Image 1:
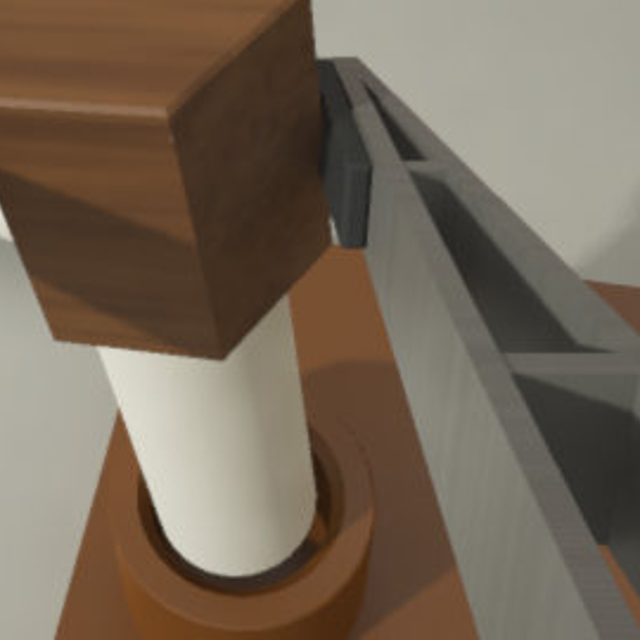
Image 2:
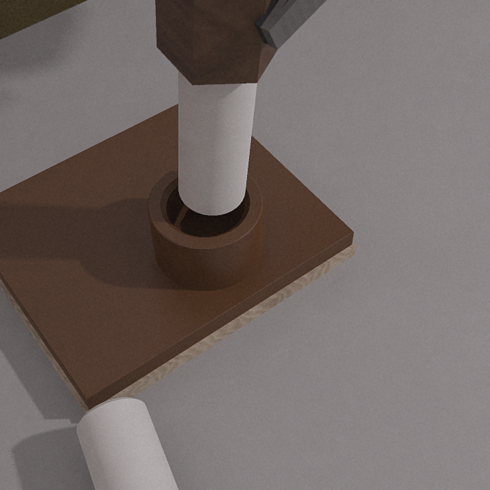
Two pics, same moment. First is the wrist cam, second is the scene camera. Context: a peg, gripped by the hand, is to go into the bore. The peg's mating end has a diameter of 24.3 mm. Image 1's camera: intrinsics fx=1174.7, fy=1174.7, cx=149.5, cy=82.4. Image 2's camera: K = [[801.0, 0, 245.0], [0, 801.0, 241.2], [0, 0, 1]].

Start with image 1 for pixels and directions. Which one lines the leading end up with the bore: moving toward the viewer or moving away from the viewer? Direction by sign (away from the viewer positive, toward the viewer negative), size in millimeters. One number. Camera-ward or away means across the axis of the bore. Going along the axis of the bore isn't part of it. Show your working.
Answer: Image 1: leading end at (237, 501), bore at (240, 491)
Image 2: leading end at (211, 191), bore at (205, 202)
Let g be the gap along the axis, d the offset away from image 1's camera, and s the offset to the right in image 1
s ≈ -0.5 mm
In image 1 it looks -1.4 mm out along the axis: 0.43 g + 0.9 d = -1.4
In image 2 it looks 3.8 mm out along the axis: 0.65 g - 0.53 d + 0.55 s = 3.8
Solving: g = 3.6 mm, d = -3.3 mm
=> +3.3

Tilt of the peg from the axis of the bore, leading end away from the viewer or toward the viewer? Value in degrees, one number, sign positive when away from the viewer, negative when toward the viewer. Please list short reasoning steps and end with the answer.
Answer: If it were straight, the peg would be seen about 25° from end-on
It's seen about 25° from end-on
Its upper end leans 25 - 25 = 0°
=> 0

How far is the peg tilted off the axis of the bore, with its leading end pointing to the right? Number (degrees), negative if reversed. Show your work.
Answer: Leading end at (237, 501)
50 mm back along its center line: (193, 323)
If it were straight, that would be at (230, 319)
The difference has a component of 36.9 px to the left
At about 8.03 px/mm, that's 36.9 / 8.03 = 4.6 mm
Its upper end leans asin(4.6 / 50) = 5° that way, so its leading end points to the right
=> +5
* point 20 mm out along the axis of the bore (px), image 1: (238, 428)
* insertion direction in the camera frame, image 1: [0.07, 0.71, 0.71]
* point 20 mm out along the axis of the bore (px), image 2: (202, 165)
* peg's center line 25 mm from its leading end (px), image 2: (214, 146)
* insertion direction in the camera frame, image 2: [0.01, 0.61, 0.79]
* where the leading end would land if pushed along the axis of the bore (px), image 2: (212, 197)
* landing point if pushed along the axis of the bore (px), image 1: (238, 511)

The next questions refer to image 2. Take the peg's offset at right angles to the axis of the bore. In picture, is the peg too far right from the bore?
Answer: Yes
